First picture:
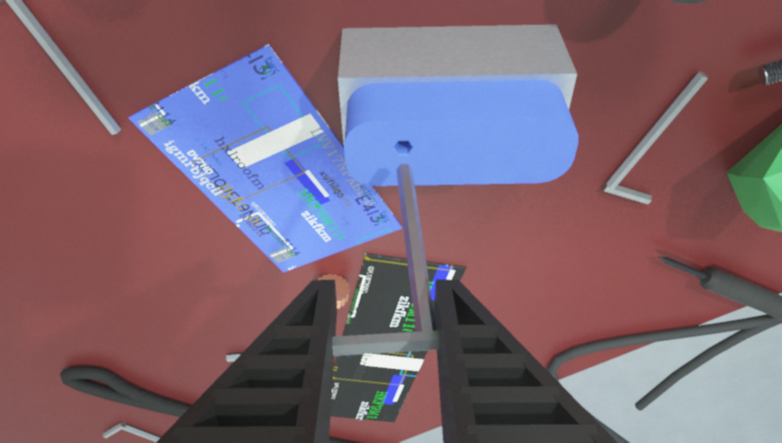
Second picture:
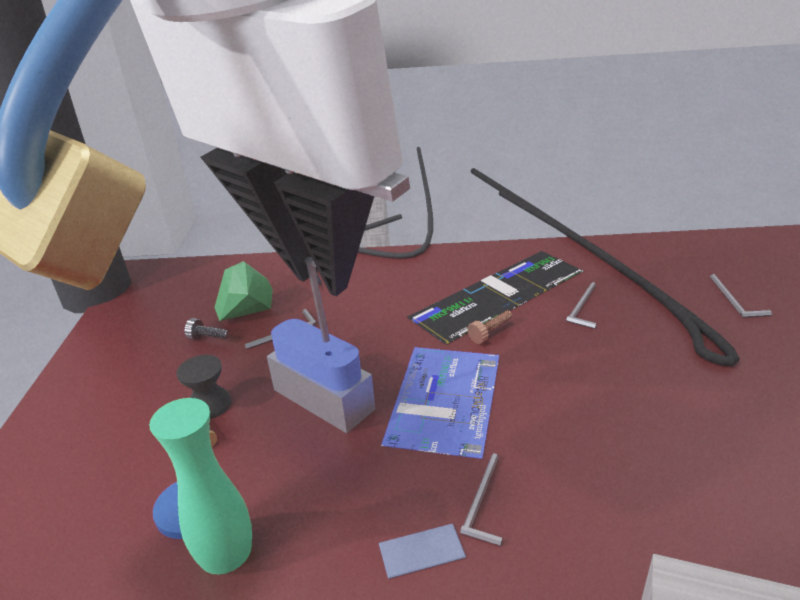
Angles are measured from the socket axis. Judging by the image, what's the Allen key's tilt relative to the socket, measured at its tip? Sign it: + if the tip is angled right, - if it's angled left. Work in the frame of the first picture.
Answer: -3°
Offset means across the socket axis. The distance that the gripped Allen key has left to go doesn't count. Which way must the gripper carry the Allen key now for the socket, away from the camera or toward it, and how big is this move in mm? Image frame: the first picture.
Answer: Away from the camera, 0.6 mm.
